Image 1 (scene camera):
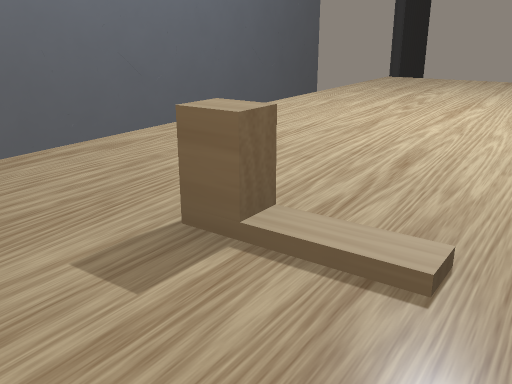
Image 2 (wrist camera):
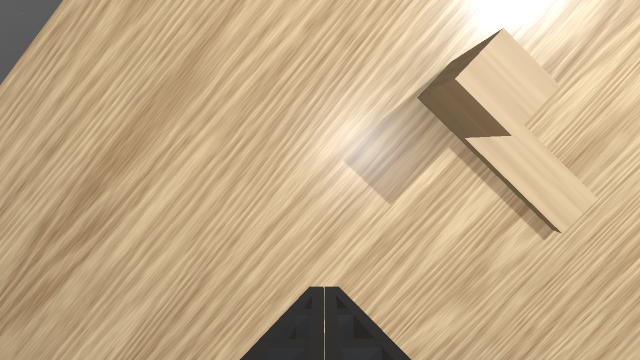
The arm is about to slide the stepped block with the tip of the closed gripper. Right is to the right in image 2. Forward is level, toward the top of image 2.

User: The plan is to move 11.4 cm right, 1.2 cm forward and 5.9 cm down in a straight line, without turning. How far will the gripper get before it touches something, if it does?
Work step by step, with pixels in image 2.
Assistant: Path of the gripper's tip: (324, 306) to (556, 224)
Height above the table: 14.5 cm to 8.6 cm
Nothing is in the way.
Answer: All the way
